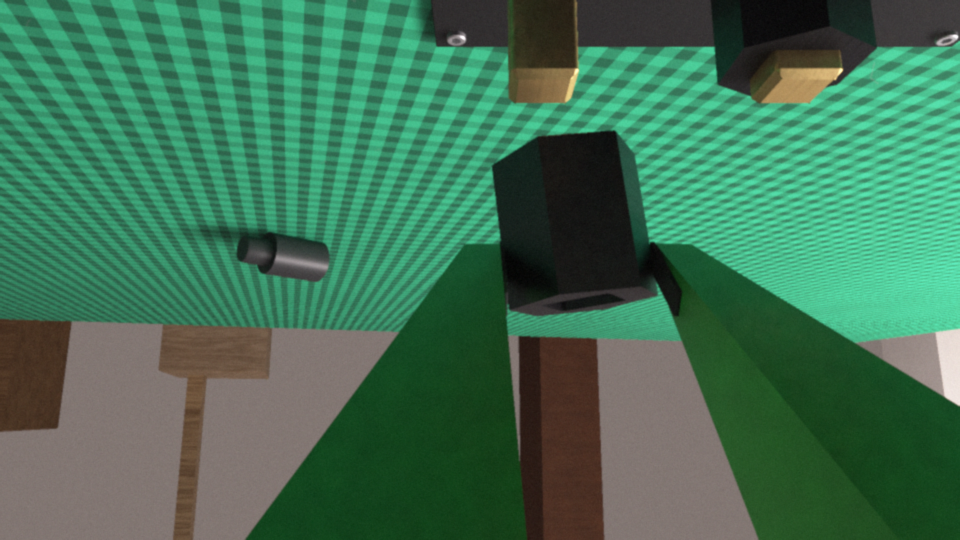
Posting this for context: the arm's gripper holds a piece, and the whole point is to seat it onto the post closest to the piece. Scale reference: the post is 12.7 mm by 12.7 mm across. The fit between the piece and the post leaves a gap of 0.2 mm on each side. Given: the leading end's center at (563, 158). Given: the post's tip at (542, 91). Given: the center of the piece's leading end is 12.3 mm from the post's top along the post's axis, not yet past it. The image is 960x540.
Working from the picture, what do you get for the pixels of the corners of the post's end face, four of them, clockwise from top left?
(516, 78), (573, 78), (566, 104), (513, 104)
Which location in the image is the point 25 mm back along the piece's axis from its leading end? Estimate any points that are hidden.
(581, 282)
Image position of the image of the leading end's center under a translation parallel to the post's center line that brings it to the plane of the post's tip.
(562, 100)
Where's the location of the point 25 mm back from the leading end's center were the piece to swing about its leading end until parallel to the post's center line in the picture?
(567, 283)
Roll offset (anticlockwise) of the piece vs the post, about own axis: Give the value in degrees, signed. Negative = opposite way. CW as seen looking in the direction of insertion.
26
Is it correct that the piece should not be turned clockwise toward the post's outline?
No
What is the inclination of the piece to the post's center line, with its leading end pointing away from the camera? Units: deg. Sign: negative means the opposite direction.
-1
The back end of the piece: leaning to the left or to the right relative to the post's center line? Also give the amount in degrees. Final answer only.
Right, 6°
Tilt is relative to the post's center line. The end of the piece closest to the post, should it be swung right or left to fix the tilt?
It should be swung right.
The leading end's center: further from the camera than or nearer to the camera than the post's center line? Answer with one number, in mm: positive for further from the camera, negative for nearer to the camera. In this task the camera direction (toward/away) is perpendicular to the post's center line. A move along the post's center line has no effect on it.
4.2
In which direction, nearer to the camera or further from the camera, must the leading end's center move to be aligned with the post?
Nearer
